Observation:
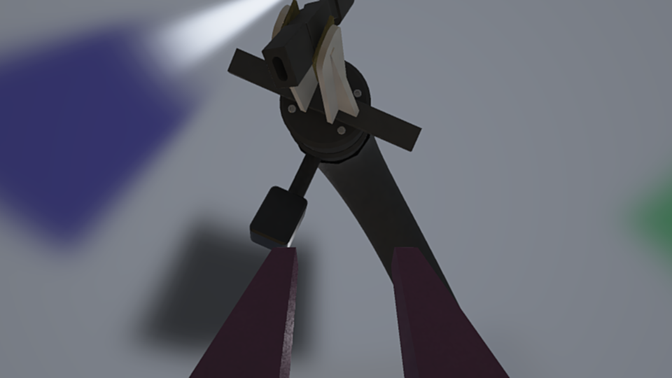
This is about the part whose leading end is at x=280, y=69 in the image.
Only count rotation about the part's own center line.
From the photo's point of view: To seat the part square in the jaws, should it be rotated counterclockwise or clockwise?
clockwise

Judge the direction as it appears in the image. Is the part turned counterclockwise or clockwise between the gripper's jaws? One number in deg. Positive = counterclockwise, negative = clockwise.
30.7

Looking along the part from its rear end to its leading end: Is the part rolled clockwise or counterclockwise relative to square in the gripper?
clockwise
